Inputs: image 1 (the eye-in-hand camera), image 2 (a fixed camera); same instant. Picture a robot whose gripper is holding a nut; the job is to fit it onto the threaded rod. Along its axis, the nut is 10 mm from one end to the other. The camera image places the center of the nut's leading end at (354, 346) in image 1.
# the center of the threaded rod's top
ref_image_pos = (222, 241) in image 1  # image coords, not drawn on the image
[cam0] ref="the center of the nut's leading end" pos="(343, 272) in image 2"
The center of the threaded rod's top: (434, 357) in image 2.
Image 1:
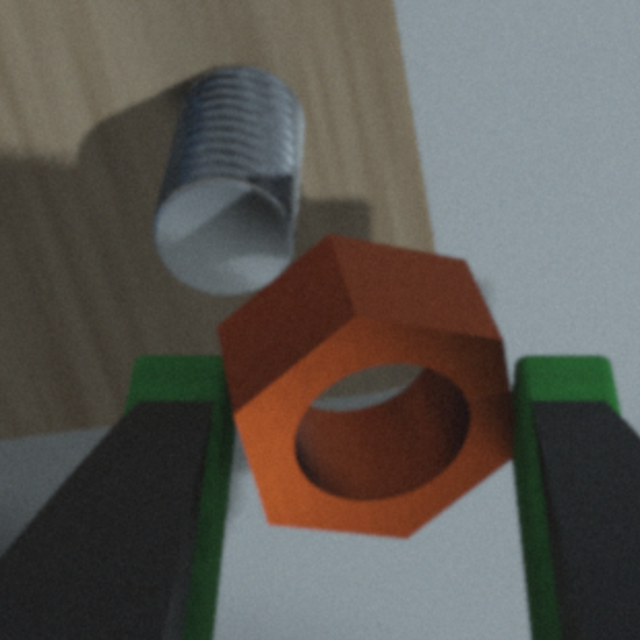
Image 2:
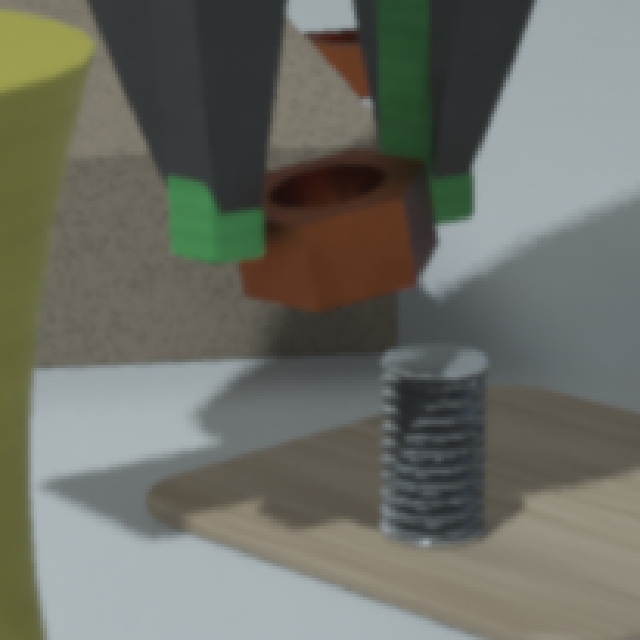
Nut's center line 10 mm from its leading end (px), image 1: (382, 432)
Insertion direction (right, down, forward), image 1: [0.00, -0.55, 0.83]
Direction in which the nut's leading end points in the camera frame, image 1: [-0.22, -0.54, 0.81]
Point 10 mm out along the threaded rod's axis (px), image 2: (436, 270)
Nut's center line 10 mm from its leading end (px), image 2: (327, 187)
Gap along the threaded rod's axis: 11.0 mm
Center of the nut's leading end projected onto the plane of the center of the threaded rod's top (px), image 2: (342, 369)
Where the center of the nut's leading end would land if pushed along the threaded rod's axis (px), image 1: (355, 263)

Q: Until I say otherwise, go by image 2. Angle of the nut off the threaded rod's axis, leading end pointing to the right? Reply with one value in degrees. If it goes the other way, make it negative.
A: 10

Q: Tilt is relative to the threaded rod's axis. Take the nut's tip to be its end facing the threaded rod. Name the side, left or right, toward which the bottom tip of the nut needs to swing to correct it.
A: left

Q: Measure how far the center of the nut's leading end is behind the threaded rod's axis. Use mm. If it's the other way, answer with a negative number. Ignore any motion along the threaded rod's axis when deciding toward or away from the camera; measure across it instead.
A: -4.8

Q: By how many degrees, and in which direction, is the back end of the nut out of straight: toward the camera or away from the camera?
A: 7°, toward the camera

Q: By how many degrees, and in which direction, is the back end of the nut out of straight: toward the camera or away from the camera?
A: 7°, toward the camera

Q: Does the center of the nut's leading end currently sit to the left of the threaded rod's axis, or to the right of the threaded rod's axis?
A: Left

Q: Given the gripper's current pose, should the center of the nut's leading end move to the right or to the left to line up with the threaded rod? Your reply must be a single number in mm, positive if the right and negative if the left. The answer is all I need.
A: 10.1

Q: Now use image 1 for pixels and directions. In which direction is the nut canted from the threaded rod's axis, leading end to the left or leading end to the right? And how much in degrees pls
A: Left, 12°

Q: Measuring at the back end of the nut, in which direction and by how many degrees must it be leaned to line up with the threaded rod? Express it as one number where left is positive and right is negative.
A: +12°

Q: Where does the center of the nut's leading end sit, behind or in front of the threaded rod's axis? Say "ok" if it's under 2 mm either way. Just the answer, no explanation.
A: ok

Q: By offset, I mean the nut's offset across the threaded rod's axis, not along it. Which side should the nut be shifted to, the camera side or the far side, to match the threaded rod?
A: The camera side, 1.1 mm.
